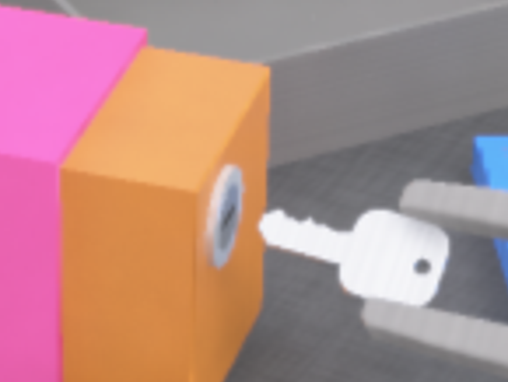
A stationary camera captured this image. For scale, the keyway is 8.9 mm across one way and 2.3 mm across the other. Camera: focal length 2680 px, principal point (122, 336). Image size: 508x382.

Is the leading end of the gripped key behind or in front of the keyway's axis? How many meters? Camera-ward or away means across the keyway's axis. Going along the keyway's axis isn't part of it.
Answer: Unclear from this view: somewhere between 0.0070 m in front and 0.0070 m behind. A closer look or another angle would help.
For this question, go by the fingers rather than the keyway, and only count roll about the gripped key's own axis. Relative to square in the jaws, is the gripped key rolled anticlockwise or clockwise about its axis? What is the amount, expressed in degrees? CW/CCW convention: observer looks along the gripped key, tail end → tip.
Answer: Hard to tell from this view: probably between 36° clockwise and 5° anticlockwise. I'd look again from closer, or from another side.
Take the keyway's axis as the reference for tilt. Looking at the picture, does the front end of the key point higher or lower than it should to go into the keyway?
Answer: higher
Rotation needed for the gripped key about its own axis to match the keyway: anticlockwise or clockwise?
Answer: Clockwise
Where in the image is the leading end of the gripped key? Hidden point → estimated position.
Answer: (261, 223)
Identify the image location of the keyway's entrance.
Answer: (228, 217)
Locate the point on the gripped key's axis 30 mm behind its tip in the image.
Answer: (396, 262)
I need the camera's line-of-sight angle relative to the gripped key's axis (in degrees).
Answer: 80°
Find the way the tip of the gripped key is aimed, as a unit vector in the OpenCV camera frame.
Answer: [-0.94, -0.28, 0.21]
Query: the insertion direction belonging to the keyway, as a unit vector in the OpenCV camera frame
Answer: [-0.95, -0.18, 0.26]
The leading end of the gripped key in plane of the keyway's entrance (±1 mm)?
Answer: No
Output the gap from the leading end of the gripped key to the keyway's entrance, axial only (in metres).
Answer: 0.0070 m
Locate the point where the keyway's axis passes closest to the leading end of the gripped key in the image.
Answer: (259, 222)
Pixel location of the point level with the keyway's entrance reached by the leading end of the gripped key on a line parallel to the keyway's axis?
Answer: (230, 217)
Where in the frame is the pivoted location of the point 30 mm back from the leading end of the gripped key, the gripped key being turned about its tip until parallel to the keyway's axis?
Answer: (398, 247)
